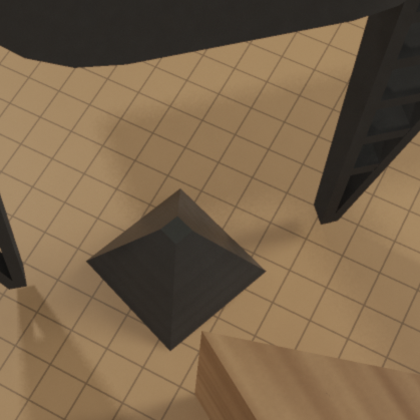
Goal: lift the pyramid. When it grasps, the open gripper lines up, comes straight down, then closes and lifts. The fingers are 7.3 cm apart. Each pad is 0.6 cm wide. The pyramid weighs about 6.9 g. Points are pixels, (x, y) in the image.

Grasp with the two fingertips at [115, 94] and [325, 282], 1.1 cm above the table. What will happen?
The fingers miss it, and close on air.
